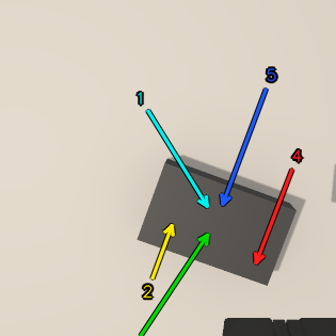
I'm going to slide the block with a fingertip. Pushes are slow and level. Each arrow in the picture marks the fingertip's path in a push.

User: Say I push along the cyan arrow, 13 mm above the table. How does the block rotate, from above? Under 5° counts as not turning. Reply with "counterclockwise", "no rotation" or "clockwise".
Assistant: counterclockwise
